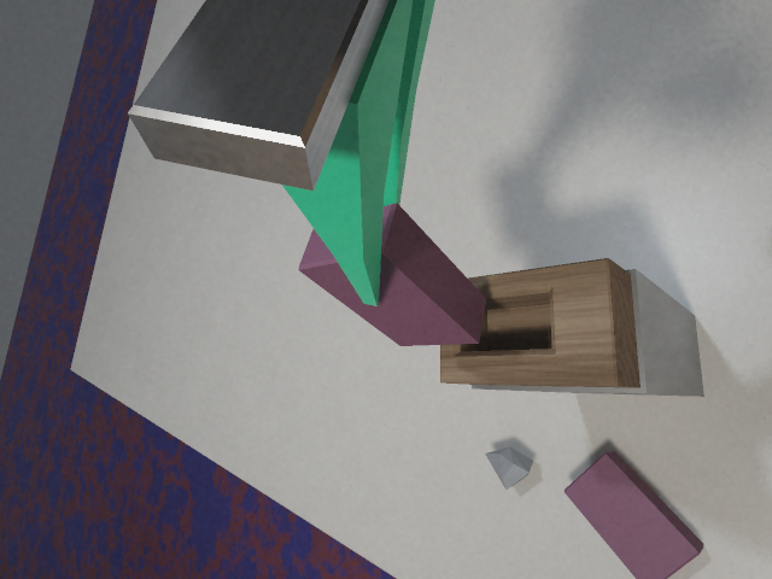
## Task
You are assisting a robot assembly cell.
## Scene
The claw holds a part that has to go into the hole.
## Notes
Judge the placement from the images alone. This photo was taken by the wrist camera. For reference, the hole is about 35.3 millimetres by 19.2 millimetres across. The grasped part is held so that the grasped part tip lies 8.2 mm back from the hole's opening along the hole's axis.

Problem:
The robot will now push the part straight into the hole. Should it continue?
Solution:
Not yet. Swing the part's tail end 19° toward the bottom of the picture and 4° toward the viewer, pivoting on its tip. Shift the part 5.3 mm toward the top of the picture and 18.1 mm toward the viewer. Then push it straight in.
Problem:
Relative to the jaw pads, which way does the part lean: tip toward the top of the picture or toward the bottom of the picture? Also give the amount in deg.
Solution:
0°
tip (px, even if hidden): (443, 324)
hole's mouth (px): (499, 322)
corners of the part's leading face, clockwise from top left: (412, 309), (484, 302), (478, 342), (404, 345)
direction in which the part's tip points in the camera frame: [0.59, 0.50, 0.63]
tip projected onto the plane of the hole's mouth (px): (454, 327)
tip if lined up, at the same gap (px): (488, 320)
